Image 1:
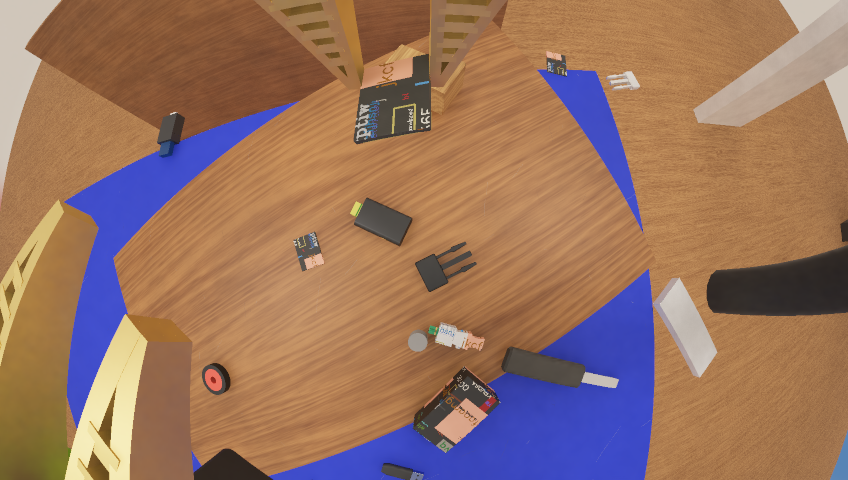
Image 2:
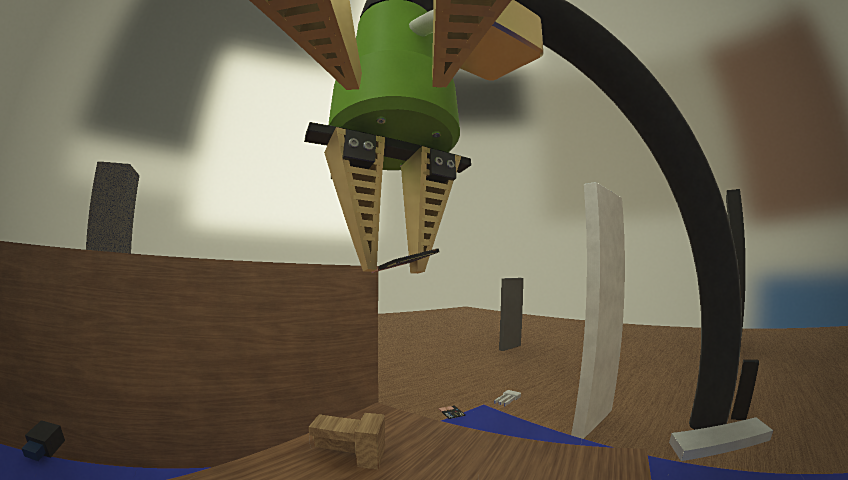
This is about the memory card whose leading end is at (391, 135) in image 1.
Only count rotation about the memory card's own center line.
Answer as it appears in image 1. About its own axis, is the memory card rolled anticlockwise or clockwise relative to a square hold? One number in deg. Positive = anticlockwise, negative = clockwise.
16
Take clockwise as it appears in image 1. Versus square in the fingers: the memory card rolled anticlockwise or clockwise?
Anticlockwise
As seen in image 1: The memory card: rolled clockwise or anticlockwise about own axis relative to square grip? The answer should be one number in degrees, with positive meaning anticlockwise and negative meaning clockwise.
16
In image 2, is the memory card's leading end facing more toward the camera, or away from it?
Toward
